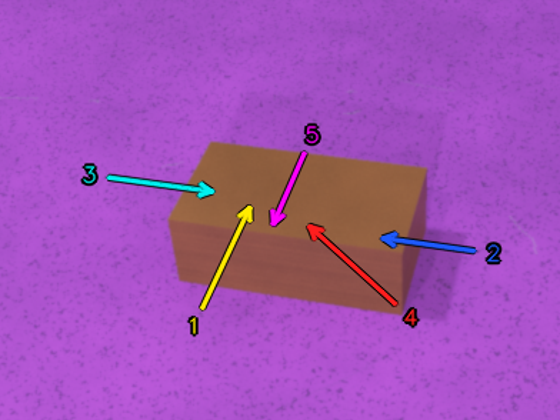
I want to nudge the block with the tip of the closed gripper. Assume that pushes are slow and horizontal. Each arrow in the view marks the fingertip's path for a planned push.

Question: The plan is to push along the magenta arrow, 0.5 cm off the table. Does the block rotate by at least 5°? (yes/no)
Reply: yes

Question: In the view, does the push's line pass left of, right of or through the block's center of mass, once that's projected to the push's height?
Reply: Left of it
